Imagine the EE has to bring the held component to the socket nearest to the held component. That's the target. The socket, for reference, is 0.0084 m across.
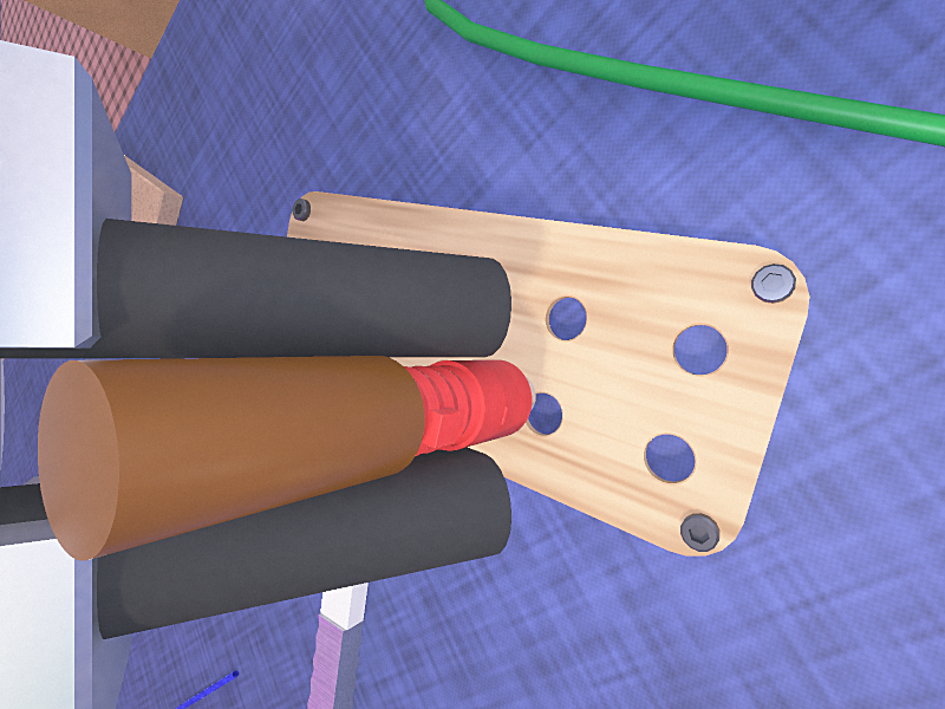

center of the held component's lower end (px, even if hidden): (519, 394)
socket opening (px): (541, 414)
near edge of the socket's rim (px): (561, 410)
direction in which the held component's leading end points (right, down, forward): [0.54, 0.00, 0.84]
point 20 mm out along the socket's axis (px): (489, 426)

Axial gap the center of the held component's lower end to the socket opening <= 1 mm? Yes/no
no
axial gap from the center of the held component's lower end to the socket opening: 11 mm
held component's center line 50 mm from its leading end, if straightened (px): (273, 430)

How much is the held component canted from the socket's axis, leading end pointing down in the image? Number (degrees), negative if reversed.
0.0

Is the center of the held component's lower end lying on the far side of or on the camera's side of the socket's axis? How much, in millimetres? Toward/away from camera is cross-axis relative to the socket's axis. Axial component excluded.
camera's side, 2 mm

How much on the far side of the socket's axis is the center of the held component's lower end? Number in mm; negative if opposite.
-2
